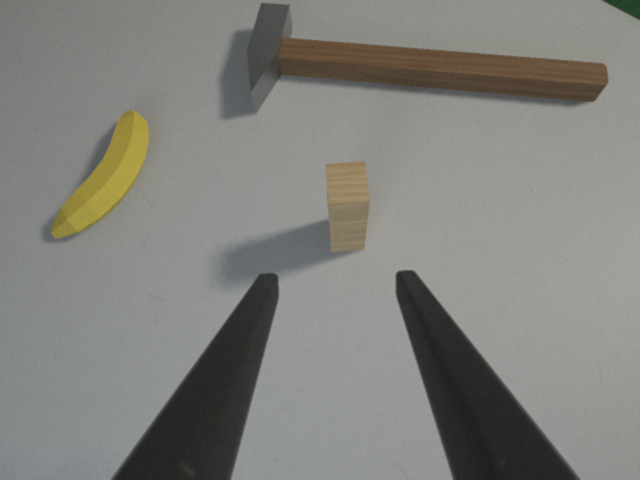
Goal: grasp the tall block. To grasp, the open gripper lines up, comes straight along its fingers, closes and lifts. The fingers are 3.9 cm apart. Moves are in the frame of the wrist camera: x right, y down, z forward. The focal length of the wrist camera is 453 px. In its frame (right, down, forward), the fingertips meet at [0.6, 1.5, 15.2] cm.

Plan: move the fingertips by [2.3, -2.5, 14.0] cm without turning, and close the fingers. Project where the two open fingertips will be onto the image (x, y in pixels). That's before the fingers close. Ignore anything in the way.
[334, 225] and [395, 223]

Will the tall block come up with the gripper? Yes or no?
No

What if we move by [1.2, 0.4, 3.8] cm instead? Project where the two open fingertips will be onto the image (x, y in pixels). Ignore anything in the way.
[316, 285] and [410, 283]

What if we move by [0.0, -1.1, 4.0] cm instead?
[287, 250] and [379, 247]

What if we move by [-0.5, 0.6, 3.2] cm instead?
[273, 291] and [370, 289]

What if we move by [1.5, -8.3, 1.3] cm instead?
[322, 55] and [429, 51]
